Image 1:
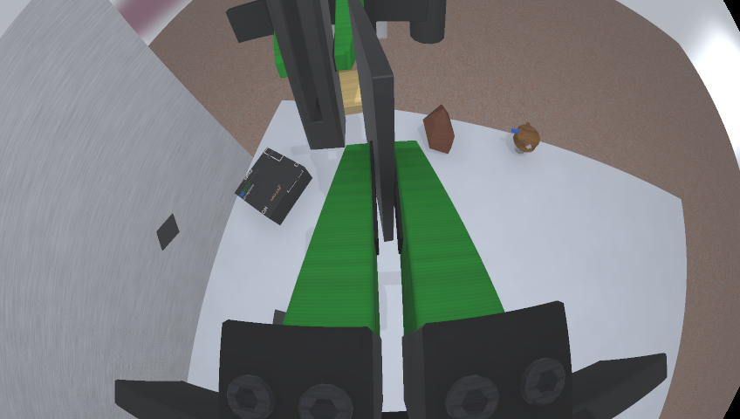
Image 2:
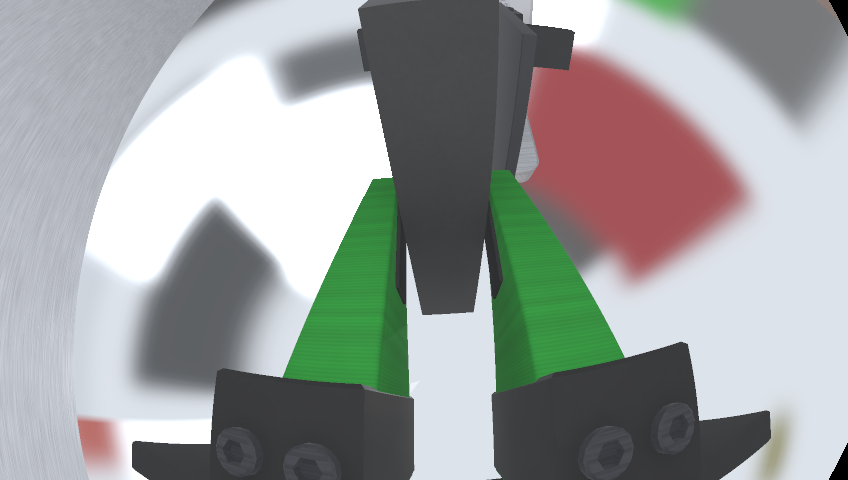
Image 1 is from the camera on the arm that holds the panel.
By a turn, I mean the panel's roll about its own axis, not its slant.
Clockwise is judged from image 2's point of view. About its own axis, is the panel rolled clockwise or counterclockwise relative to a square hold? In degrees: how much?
0.2° clockwise
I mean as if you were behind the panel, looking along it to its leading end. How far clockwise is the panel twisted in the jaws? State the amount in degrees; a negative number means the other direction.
-0.2
